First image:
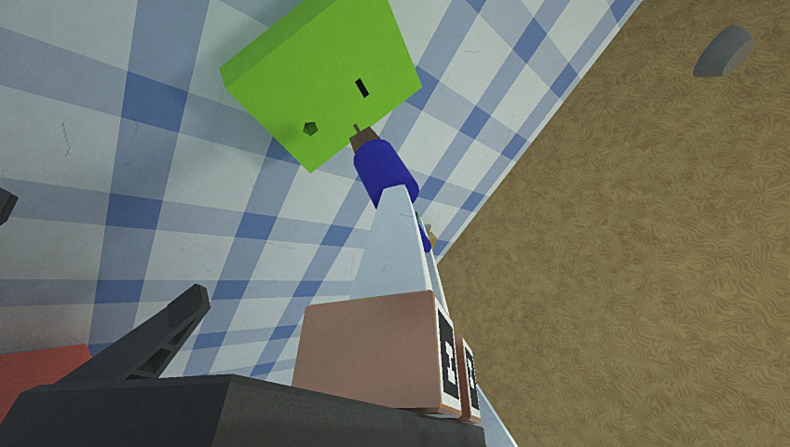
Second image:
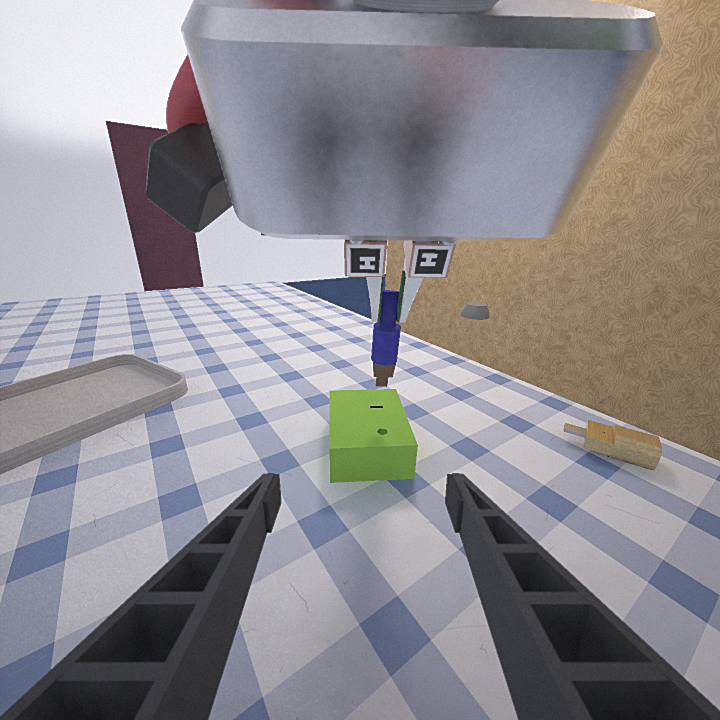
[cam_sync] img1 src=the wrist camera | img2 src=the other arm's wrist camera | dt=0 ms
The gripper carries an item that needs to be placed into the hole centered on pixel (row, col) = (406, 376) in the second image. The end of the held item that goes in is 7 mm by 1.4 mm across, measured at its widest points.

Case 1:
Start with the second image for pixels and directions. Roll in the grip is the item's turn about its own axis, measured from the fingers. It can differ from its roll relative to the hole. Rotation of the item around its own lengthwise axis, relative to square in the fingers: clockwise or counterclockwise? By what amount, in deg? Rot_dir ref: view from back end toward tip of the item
0°

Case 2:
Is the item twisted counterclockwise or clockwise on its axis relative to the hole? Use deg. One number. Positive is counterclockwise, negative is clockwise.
-5

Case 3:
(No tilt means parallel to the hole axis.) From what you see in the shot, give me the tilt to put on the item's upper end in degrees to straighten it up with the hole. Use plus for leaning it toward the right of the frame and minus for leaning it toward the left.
-2°

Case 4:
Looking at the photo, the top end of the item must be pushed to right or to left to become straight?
left

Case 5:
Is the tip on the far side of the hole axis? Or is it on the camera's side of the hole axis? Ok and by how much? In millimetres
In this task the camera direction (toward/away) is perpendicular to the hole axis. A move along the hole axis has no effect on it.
13 mm to the camera's side

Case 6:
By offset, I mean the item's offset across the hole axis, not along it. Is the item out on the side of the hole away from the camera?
No

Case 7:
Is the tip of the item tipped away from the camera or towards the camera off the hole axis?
Away

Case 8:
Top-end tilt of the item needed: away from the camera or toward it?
The top end needs tilting 6° away from the camera.
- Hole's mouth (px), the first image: (362, 88)
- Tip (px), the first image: (358, 131)
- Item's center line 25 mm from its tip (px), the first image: (381, 170)
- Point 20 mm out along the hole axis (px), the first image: (382, 106)
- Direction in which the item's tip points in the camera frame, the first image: [-0.38, -0.70, 0.61]
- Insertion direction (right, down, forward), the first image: [-0.45, -0.63, 0.63]
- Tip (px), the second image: (381, 385)
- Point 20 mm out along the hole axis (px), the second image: (377, 379)
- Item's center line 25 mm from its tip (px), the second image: (385, 348)
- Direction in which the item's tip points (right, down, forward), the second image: [-0.06, 0.88, 0.48]
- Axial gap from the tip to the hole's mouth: 22 mm
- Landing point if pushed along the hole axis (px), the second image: (379, 417)
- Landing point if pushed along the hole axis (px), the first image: (338, 108)
